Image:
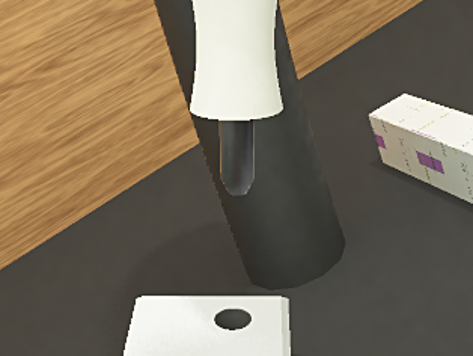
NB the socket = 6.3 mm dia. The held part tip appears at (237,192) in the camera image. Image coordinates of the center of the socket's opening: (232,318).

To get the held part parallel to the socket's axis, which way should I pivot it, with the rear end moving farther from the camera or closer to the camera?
closer
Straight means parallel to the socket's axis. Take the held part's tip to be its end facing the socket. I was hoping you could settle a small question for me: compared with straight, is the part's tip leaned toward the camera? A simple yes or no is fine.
Yes
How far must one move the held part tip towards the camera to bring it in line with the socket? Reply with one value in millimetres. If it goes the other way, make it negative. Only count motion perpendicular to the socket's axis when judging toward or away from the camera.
0
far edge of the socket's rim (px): (232,308)
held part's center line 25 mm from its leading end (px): (235,37)
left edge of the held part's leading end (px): (228,192)
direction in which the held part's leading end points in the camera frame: [0.00, 0.95, 0.32]
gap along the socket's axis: 24 mm
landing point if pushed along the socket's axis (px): (239,318)
